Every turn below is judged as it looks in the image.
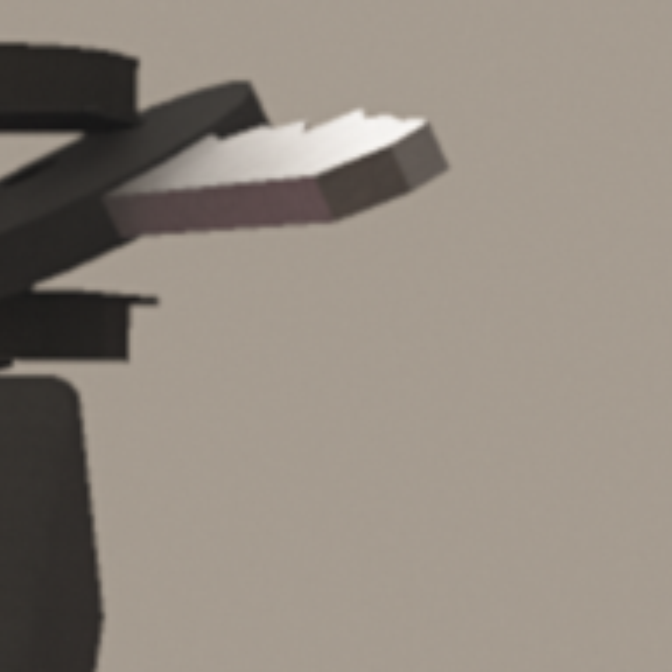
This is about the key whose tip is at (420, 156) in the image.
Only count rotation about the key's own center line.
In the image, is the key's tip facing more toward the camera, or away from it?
toward

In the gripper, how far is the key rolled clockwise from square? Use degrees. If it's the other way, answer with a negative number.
-31
